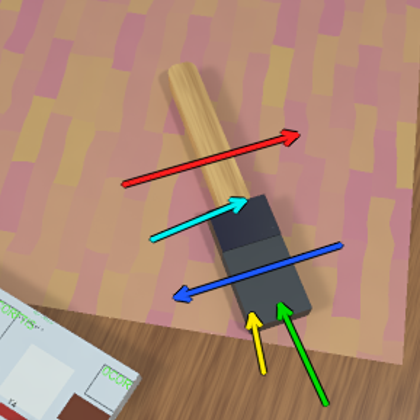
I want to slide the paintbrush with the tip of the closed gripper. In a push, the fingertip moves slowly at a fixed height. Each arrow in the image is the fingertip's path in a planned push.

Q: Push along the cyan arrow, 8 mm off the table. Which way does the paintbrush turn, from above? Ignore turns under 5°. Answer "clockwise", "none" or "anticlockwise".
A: anticlockwise
